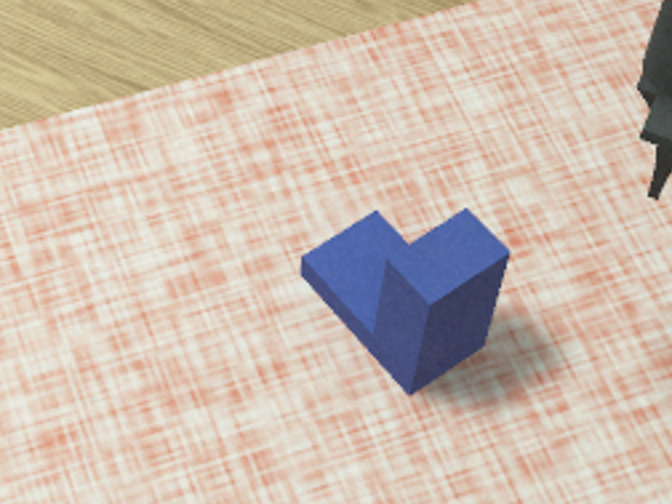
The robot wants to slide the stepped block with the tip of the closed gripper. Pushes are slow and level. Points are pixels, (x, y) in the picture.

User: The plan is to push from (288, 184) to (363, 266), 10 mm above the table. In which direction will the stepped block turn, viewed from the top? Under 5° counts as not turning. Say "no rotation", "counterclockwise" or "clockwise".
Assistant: no rotation
